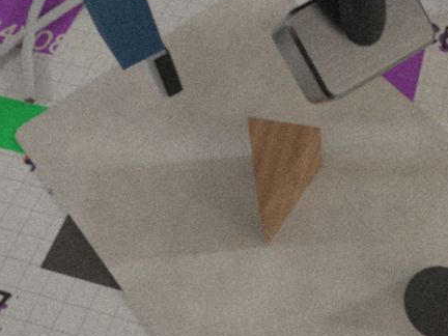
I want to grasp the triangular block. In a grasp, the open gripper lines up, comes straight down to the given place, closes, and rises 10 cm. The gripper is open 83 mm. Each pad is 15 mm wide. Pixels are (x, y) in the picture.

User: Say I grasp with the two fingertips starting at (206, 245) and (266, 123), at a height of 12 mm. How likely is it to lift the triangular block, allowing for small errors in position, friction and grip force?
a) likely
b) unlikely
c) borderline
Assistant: c
